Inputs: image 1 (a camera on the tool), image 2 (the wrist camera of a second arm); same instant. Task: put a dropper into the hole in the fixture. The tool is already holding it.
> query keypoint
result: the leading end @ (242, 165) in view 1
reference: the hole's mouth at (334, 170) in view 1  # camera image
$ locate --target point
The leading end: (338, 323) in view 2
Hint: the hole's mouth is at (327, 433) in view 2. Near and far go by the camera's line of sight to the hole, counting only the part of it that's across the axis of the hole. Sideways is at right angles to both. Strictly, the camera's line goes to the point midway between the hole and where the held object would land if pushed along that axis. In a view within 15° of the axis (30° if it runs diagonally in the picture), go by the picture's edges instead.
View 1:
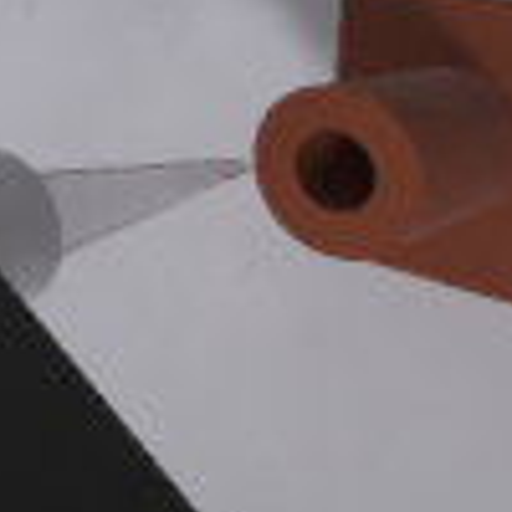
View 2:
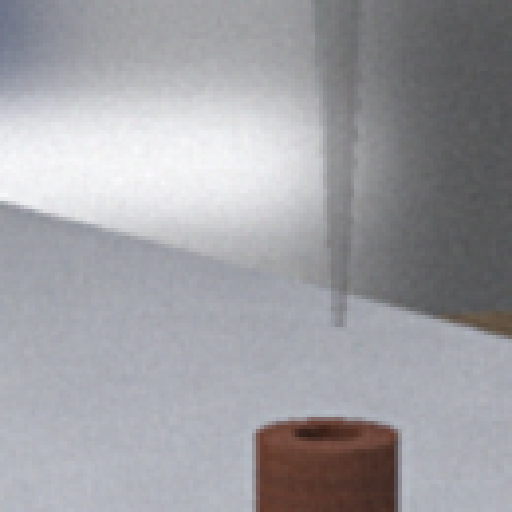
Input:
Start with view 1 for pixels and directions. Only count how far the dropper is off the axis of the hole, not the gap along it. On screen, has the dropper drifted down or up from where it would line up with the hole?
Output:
Up

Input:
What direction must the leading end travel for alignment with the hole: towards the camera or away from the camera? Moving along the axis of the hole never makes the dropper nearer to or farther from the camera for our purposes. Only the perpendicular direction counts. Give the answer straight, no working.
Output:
Towards

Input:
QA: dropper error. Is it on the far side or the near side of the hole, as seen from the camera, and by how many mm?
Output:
Far side, 4.8 mm

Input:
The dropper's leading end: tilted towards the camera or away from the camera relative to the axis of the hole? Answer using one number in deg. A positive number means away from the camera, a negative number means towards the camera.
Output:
0

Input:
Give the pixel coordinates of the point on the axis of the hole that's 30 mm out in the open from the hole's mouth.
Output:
(238, 197)

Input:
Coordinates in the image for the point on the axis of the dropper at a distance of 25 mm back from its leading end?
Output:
(147, 189)

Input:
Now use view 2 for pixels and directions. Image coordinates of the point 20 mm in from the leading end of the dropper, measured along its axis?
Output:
(338, 184)

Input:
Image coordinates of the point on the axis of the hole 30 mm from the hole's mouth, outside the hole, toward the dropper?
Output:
(328, 224)

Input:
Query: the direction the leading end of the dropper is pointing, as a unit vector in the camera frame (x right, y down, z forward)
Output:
[0.02, 0.98, 0.21]

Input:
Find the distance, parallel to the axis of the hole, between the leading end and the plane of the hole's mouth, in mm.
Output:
15.1 mm

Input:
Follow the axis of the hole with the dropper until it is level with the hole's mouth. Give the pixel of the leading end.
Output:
(337, 425)

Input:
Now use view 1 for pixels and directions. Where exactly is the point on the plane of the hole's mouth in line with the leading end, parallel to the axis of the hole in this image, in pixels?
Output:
(289, 154)
